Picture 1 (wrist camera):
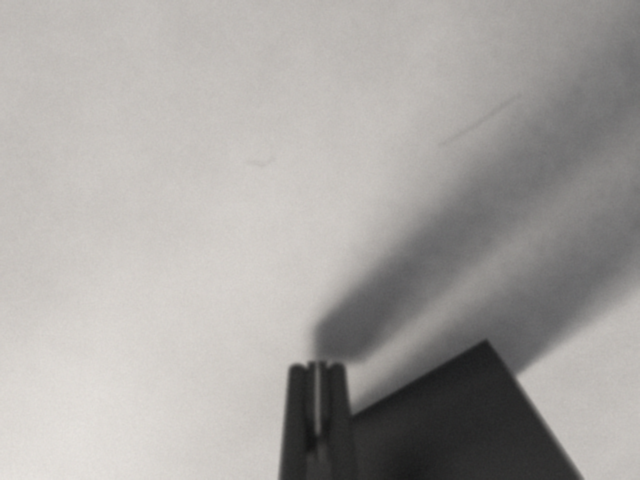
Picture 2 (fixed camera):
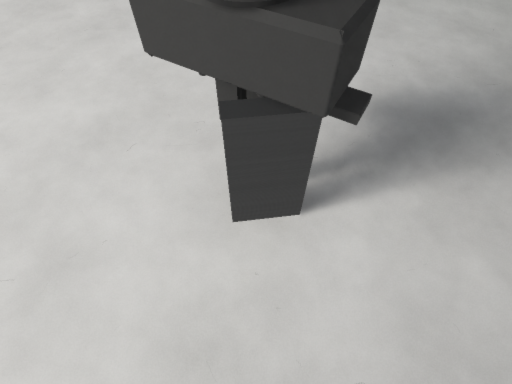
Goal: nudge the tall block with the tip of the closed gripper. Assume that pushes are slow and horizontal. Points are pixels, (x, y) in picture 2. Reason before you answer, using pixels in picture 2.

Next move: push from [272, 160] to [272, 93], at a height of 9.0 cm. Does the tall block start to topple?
Center of mass: [267, 169]
The push is 9.0 cm up, and the edge of the base is 0.8 cm past the center of mass.
Tipping takes table friction over about 0.1, and most tables have more.
Answer: Yes.
